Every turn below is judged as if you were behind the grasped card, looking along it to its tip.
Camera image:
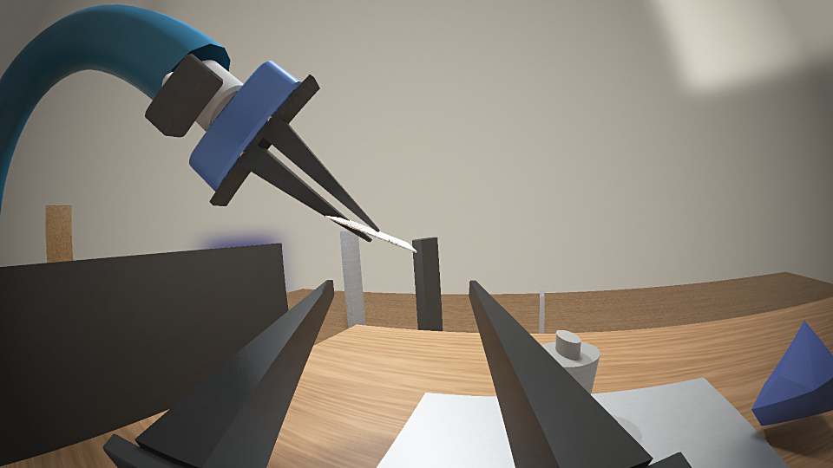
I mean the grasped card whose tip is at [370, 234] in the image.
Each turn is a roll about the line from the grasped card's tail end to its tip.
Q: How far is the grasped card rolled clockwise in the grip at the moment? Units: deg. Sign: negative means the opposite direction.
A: 18
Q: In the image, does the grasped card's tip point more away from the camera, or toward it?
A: toward
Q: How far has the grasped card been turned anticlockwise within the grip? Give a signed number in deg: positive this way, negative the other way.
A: -18
